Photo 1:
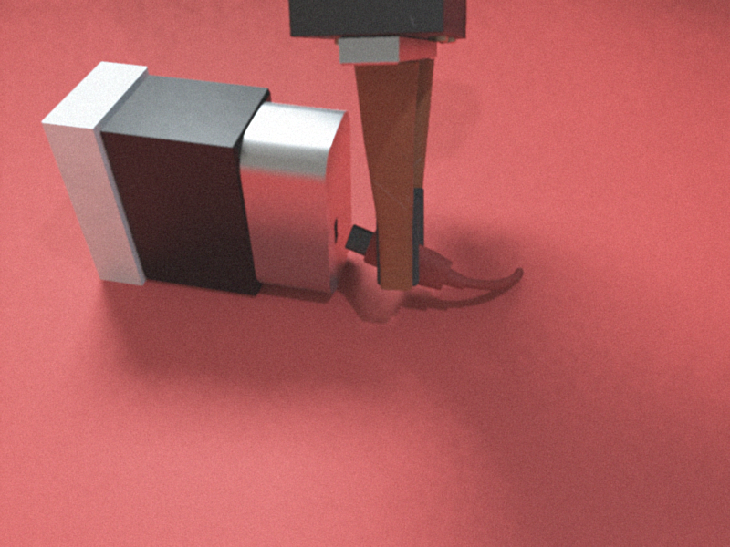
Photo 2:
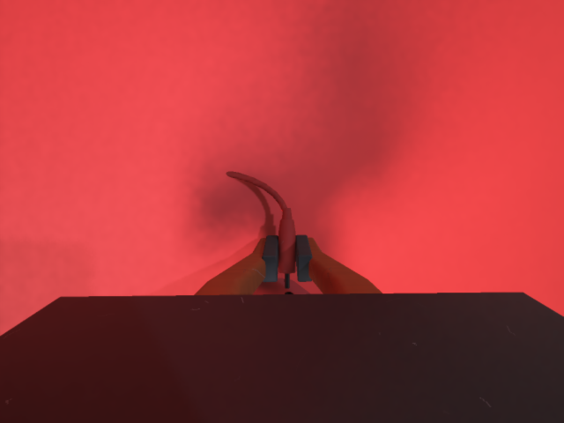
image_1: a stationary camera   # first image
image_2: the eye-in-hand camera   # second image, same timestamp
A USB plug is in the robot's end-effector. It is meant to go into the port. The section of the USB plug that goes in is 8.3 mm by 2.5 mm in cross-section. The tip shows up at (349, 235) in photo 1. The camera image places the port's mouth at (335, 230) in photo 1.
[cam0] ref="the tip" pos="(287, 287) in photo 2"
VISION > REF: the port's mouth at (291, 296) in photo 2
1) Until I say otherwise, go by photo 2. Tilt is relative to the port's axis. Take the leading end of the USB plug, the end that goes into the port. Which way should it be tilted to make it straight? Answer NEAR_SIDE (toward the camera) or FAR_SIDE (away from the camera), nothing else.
FAR_SIDE
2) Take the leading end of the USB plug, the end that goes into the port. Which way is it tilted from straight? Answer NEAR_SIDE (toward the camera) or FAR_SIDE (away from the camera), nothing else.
NEAR_SIDE
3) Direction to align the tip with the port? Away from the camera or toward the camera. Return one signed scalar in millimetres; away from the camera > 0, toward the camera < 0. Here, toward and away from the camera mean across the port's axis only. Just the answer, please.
-2
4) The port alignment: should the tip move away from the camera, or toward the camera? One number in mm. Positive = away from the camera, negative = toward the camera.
-2
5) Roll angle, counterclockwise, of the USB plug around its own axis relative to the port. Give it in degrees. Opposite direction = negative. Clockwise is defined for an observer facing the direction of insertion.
-26
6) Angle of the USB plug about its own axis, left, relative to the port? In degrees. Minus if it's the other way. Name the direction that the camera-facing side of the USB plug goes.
26
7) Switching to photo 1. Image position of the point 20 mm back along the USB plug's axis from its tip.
(409, 260)
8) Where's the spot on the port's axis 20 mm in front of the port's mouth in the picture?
(400, 239)
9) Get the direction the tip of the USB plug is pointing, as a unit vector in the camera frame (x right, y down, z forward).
[-0.92, -0.38, 0.07]
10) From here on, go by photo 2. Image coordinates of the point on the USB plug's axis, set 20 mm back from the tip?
(287, 245)
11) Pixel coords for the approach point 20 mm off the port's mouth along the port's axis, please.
(291, 255)
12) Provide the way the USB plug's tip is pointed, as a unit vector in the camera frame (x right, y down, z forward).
[0.00, 0.99, -0.13]
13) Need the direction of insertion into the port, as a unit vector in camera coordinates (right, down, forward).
[0.01, 0.99, 0.13]
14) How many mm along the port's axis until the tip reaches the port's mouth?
4 mm
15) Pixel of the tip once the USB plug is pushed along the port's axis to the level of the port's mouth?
(287, 294)
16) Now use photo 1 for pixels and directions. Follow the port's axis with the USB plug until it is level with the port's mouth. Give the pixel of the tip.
(337, 234)
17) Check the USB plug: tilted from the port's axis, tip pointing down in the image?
no
